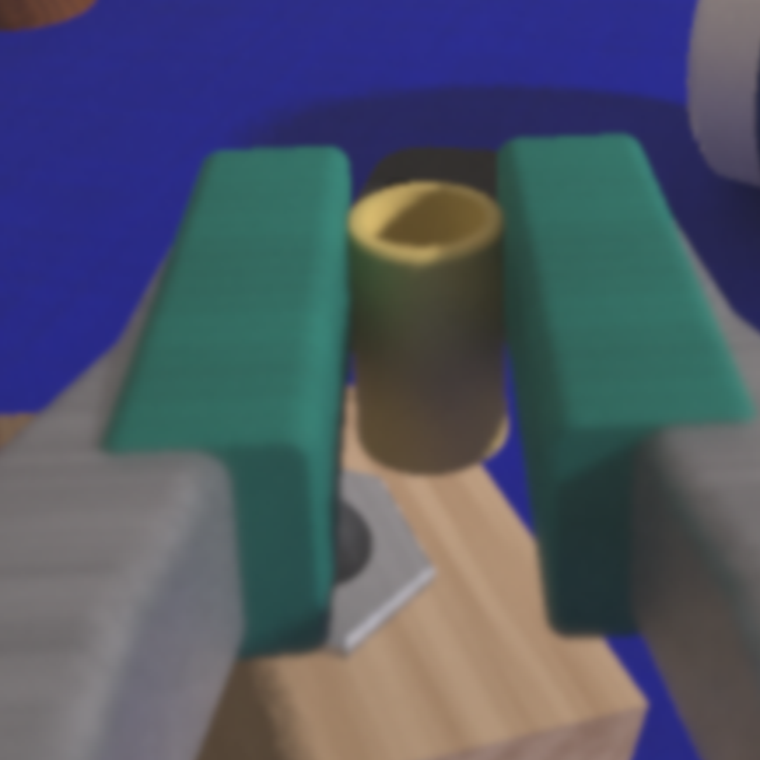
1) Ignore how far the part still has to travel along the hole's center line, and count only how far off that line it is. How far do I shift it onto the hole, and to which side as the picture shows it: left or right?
8 mm to the left
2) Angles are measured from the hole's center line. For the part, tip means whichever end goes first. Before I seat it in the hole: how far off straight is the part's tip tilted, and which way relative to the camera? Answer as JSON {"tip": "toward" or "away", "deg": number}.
{"tip": "away", "deg": 4}
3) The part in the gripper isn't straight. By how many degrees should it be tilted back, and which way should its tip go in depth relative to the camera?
4°, tip toward the camera
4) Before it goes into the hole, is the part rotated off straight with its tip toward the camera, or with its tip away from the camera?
It's rotated with its tip away from the camera.
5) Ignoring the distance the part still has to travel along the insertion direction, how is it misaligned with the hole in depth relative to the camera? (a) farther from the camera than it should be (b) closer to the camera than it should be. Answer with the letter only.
a
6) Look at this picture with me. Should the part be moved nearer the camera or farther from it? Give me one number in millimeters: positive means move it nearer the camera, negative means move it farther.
+1 mm
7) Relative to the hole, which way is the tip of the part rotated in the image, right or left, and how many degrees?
Right, 14 degrees
